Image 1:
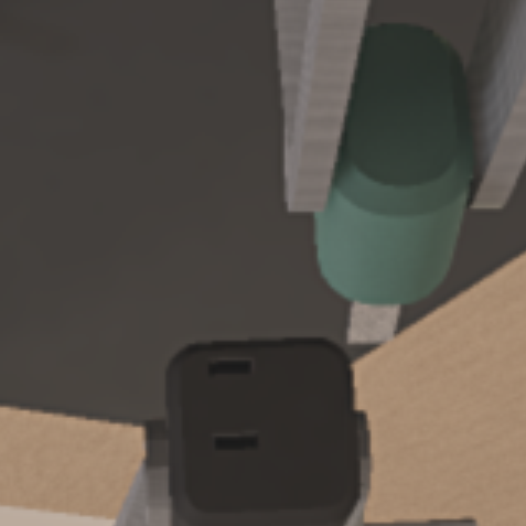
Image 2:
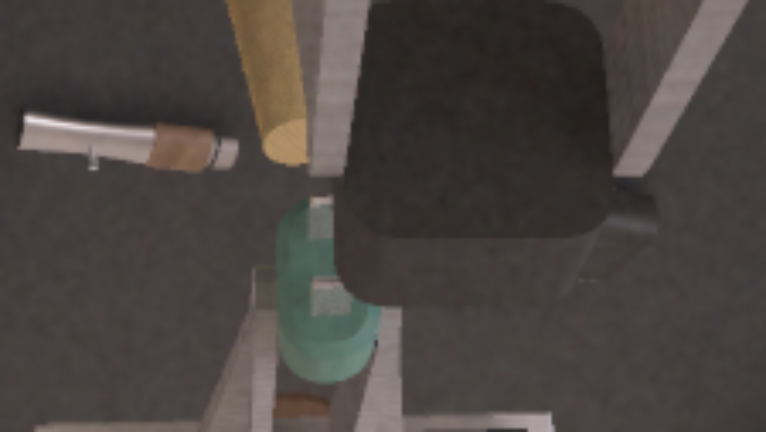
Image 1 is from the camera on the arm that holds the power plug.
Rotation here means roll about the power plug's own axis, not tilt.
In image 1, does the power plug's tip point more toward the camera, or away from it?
away
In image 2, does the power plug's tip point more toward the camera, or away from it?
toward
